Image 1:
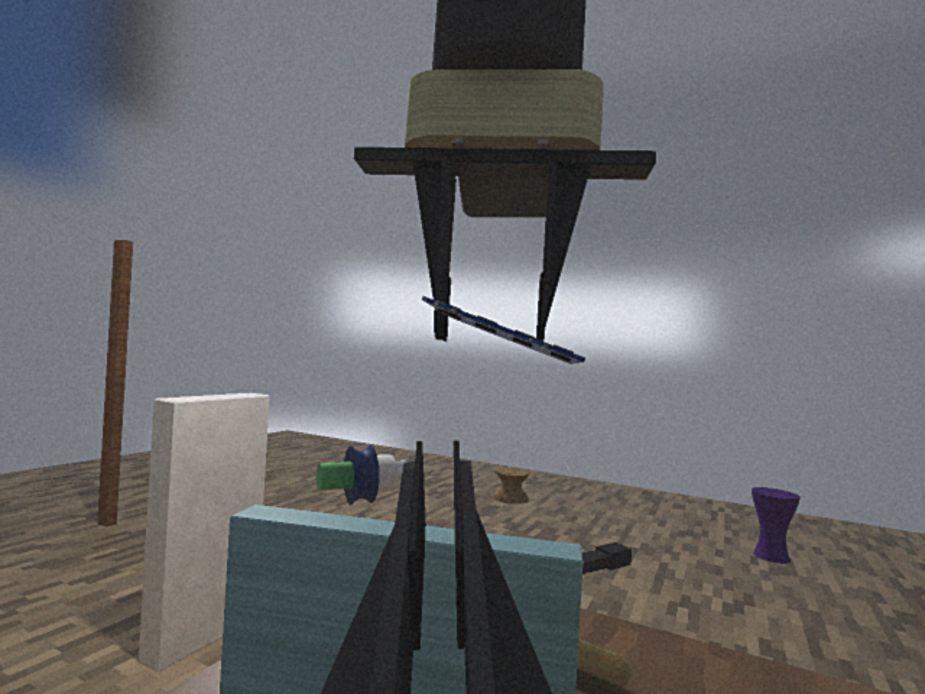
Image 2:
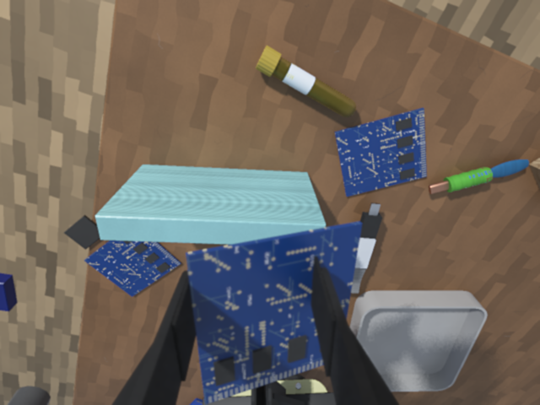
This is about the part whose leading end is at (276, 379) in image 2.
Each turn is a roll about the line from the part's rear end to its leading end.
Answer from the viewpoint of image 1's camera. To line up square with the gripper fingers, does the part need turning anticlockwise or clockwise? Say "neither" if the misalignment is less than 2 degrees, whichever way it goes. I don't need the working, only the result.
Anticlockwise
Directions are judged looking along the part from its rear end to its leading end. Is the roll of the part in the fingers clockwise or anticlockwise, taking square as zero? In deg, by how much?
Anticlockwise, 18 degrees
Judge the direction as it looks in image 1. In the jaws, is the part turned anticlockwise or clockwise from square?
Clockwise
